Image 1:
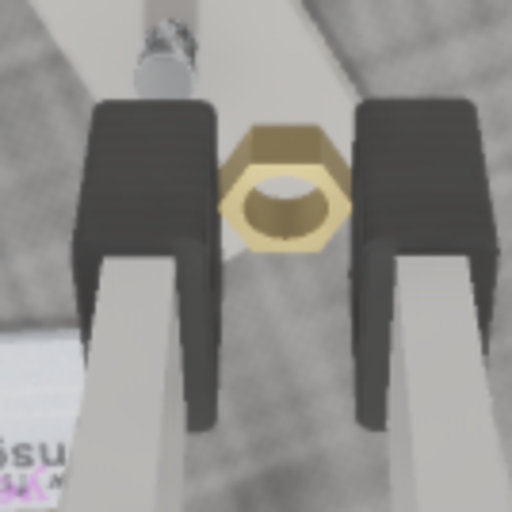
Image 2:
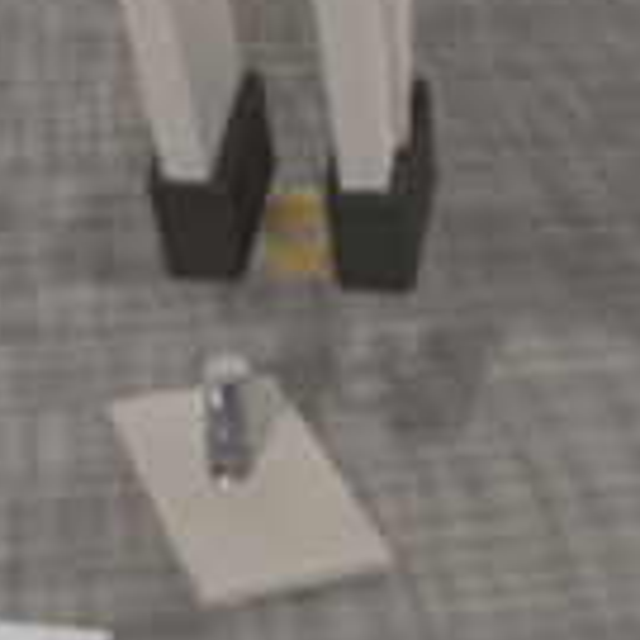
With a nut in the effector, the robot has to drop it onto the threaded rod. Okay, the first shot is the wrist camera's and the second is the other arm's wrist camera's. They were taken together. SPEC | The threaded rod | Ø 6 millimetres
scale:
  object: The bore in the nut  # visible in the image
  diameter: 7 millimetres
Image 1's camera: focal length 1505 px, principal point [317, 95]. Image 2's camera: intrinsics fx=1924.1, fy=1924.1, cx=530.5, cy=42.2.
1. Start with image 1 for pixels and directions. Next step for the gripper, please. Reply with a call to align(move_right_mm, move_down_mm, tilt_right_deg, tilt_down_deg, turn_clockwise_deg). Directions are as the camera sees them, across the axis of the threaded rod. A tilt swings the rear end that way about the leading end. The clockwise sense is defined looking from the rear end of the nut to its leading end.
align(-10.9, -2.6, 2, -24, 0)
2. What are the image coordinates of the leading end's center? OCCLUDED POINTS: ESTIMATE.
[285, 167]
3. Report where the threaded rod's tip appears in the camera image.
[164, 83]
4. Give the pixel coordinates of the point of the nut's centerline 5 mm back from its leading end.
[285, 207]
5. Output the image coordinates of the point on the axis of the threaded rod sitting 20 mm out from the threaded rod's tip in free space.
[153, 142]
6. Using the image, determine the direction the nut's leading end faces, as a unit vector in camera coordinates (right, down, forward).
[-0.02, -0.62, 0.78]
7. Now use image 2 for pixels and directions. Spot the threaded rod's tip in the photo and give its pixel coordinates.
[227, 365]
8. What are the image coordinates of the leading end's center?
[308, 246]
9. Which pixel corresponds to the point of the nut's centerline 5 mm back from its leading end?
[304, 219]
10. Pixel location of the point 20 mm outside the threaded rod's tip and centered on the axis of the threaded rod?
[227, 222]
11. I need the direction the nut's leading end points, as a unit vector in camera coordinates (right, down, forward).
[0.03, 0.74, 0.67]
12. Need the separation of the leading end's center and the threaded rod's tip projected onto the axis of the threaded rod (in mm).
19
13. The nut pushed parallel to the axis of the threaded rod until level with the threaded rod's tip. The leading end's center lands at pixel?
[306, 383]
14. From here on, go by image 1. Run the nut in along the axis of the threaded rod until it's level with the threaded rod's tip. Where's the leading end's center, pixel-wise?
[279, 108]
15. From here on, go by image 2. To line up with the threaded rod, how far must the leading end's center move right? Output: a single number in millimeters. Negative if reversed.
-10
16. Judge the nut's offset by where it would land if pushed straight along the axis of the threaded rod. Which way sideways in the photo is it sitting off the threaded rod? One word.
right
